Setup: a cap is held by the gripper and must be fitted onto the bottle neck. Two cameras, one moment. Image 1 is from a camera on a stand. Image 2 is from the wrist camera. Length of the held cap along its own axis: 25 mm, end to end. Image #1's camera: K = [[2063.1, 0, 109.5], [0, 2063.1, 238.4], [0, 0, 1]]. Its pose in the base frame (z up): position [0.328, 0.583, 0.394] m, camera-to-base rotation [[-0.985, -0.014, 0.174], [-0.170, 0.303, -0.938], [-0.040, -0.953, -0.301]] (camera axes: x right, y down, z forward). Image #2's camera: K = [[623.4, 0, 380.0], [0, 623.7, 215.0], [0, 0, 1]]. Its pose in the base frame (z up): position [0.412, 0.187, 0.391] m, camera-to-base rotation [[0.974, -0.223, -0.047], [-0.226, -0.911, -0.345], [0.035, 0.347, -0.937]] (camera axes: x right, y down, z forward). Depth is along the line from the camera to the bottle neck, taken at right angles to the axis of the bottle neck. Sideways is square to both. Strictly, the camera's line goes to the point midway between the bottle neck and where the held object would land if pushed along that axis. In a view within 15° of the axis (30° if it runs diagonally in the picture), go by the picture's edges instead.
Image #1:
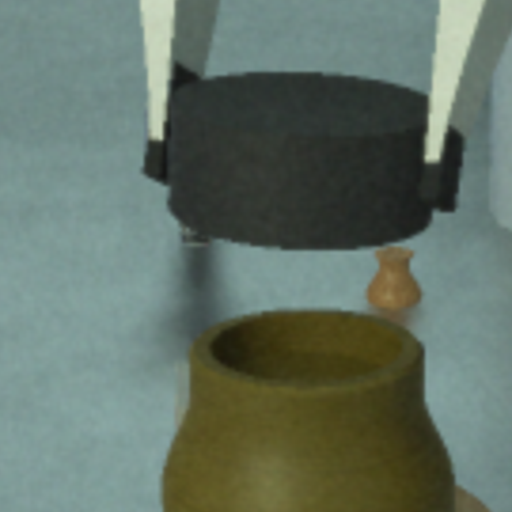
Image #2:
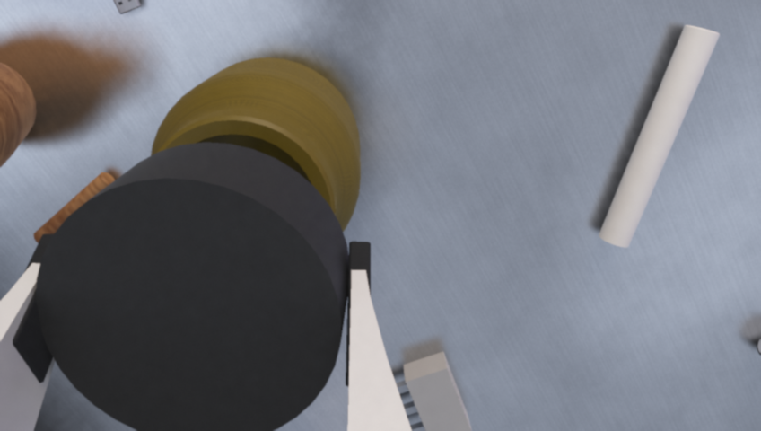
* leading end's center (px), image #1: (299, 210)
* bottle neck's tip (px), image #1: (305, 346)
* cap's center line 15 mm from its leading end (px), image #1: (302, 146)
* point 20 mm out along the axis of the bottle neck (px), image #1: (304, 263)
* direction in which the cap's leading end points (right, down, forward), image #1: [-0.02, 0.95, 0.30]
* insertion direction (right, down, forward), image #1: [0.04, 0.95, 0.30]
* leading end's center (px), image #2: (222, 266)
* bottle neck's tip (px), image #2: (238, 211)
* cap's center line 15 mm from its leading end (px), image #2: (204, 297)
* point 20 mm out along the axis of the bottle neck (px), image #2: (224, 239)
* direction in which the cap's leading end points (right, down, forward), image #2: [0.02, -0.37, 0.93]
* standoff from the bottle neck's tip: 31.9 mm
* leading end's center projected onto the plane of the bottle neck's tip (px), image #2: (245, 218)
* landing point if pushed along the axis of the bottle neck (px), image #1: (301, 342)

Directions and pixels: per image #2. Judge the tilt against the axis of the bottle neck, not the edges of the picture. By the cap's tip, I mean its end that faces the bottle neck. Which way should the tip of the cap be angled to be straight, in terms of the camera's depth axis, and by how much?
Away from the camera, 3°

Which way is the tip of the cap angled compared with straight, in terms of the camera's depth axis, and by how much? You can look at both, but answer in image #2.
Toward the camera, 3°

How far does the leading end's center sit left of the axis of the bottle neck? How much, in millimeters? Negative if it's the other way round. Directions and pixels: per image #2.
-2.5

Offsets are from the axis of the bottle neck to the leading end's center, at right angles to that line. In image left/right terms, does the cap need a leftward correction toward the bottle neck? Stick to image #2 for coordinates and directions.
Yes

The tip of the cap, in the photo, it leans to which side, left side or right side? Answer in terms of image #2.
right

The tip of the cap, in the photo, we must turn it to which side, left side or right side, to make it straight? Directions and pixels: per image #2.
left

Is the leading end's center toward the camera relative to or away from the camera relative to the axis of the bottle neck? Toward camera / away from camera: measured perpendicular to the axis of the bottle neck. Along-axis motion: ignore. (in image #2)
away

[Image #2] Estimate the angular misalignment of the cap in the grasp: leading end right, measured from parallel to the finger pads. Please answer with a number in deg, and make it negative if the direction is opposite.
3

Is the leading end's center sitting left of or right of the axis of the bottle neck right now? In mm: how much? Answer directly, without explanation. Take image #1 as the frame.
1.1 mm left

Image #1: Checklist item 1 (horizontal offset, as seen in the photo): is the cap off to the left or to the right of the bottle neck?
Left
